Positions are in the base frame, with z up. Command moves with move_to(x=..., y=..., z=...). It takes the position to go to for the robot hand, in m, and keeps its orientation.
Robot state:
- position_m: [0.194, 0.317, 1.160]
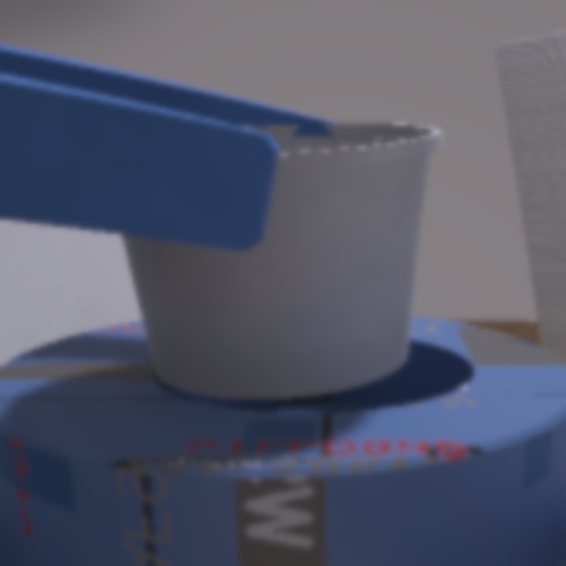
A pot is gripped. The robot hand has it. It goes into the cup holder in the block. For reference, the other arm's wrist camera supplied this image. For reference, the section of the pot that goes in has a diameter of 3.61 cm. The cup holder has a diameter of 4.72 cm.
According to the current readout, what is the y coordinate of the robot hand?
0.317 m
